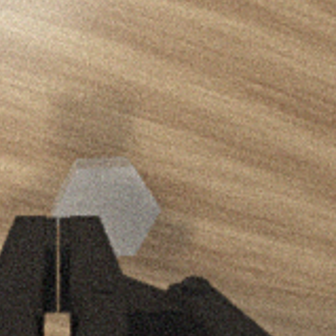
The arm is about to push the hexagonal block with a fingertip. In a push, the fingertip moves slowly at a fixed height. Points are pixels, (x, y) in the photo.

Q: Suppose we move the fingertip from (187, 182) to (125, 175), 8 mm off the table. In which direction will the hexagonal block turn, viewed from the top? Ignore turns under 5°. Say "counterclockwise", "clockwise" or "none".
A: counterclockwise
